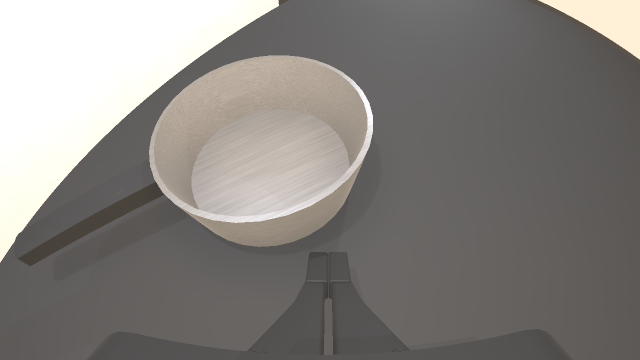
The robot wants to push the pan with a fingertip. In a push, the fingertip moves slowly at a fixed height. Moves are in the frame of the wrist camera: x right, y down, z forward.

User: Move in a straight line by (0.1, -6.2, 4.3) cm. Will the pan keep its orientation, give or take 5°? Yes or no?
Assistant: No

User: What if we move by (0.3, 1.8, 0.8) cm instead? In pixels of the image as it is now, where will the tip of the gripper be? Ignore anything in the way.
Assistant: (333, 286)

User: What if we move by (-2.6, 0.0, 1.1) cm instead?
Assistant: (282, 254)

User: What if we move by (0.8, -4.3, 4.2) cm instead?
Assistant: (339, 179)

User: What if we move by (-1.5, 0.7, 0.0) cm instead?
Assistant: (299, 272)

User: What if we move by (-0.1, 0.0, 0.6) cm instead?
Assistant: (326, 257)

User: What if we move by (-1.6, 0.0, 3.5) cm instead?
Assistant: (301, 245)
